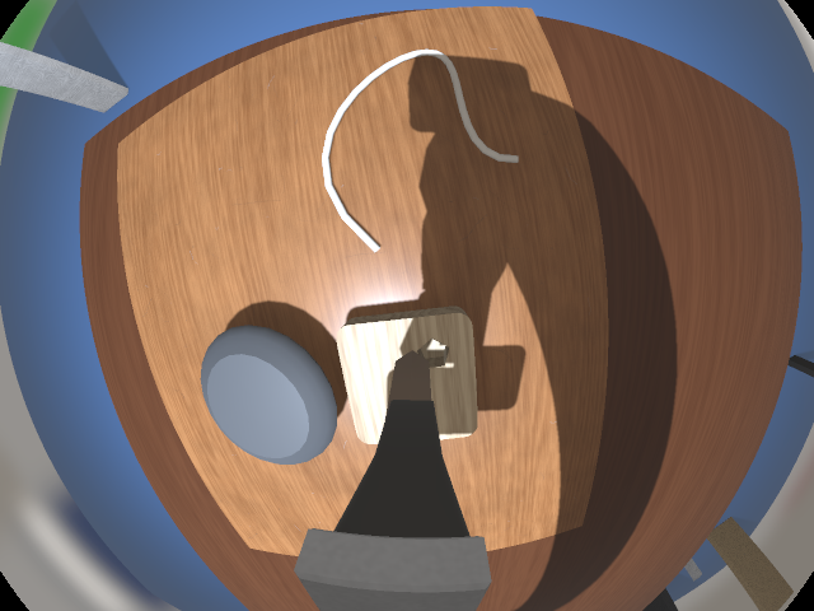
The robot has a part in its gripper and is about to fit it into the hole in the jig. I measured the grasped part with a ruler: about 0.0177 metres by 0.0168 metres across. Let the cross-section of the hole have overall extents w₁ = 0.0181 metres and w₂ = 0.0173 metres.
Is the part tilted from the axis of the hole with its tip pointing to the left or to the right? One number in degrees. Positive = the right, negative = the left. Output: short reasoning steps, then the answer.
Tip at [412, 365]
30 mm back along its center line: [410, 394]
If it were straight, that would be at [410, 391]
The difference has a component of 0.5 px to the right
At about 2.26 px/mm, that's 0.5 / 2.26 = 0.2 mm
Its back end leans asin(0.2 / 30) = 0° that way
=> 0
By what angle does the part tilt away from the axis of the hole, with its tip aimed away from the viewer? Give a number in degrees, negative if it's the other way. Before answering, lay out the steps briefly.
If it were straight, the part would be seen about 22° from end-on
It's seen about 25° from end-on
Its back end leans 25 - 22 = 3° away from the viewer, so its tip points toward the viewer
=> -3
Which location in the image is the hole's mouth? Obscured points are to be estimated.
[433, 354]
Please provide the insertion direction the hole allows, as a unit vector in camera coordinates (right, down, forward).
[0.05, -0.19, 0.98]
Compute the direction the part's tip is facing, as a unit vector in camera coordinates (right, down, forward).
[0.04, -0.24, 0.97]
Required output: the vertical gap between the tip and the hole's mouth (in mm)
9.8 mm
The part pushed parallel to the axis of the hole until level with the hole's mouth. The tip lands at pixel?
[412, 359]
